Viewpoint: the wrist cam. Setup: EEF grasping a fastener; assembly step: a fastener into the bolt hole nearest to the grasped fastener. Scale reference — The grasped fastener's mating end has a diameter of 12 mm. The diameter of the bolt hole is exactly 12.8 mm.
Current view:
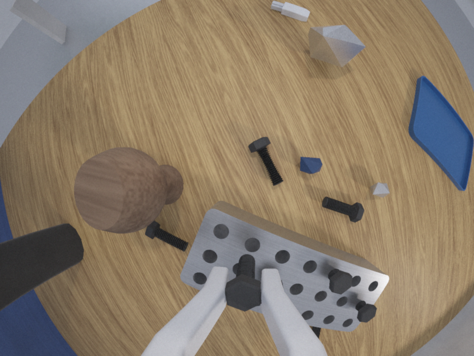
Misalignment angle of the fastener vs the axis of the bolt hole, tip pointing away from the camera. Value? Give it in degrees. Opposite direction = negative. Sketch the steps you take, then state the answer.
Tip at (247, 260)
30 mm back along its center line: (244, 282)
If it were straight, that would be at (246, 281)
The difference has a component of 0.9 px further from the camera
At about 1.39 px/mm, that's 0.9 / 1.39 = 0.6 mm
Its back end leans asin(0.6 / 30) = 1° that way, so its tip points nearer to the camera
Final answer: -1

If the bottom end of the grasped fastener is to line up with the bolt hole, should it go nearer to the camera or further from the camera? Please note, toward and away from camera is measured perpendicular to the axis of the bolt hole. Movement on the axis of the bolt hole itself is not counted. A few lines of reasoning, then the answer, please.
Tip at (247, 260), bolt hole at (252, 245)
Gap along the axis ≈ 19.0 mm
Pushed straight in, it lands at (247, 251)
Its miss has a component of 6.2 px further from the camera
Scale that way ≈ 1.12 px/mm
Offset = 6.2 / 1.12 = 5.5 mm
Final answer: nearer

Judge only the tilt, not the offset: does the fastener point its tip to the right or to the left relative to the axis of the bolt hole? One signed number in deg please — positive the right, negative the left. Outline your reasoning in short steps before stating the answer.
Tip at (247, 260)
30 mm back along its center line: (244, 282)
If it were straight, that would be at (246, 281)
The difference has a component of 1.7 px to the left
At about 1.69 px/mm, that's 1.7 / 1.69 = 1.0 mm
Its back end leans asin(1.0 / 30) = 2° that way, so its tip points to the right
Final answer: +2

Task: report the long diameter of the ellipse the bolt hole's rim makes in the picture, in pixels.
16

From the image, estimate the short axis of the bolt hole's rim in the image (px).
14

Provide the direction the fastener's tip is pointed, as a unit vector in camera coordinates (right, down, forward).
[0.09, -0.04, 0.99]

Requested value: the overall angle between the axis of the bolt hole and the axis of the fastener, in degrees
2
